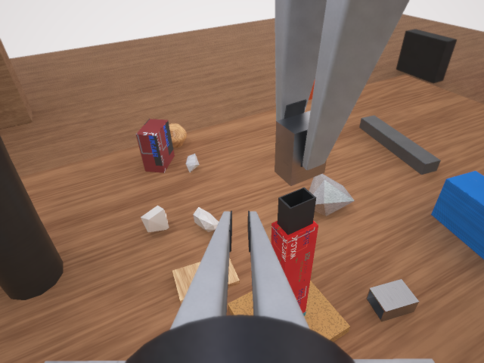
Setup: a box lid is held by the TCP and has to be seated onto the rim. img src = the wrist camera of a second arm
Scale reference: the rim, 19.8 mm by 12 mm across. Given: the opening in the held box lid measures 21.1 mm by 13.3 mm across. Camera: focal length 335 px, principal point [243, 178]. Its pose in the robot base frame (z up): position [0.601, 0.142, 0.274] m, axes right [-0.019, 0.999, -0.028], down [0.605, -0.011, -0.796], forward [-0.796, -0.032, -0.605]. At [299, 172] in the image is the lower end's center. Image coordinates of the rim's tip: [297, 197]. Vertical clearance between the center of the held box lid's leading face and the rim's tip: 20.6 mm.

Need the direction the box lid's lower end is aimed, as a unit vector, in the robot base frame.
[0.00, 0.00, -1.00]
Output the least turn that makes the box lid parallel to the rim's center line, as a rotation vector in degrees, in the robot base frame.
[0, 0, 0]
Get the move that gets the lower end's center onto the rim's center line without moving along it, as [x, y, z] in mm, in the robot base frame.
[-2.1, 0.5, 0.0]
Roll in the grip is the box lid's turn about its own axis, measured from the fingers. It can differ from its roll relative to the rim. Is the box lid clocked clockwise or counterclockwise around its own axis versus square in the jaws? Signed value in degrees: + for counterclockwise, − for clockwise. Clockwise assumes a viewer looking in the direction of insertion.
0
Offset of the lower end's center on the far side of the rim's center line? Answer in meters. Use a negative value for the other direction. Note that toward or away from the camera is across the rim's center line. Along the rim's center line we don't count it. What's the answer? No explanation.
-0.002
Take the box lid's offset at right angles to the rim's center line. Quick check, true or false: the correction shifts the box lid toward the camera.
False
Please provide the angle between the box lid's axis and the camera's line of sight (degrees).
54 degrees
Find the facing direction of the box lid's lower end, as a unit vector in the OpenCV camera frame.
[0.03, 0.80, 0.60]
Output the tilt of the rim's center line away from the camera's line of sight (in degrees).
50 degrees
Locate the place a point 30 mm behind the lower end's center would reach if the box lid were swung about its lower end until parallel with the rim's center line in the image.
[303, 125]
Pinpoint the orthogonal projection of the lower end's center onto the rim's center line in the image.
[299, 170]
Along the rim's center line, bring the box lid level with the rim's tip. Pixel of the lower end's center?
[296, 199]
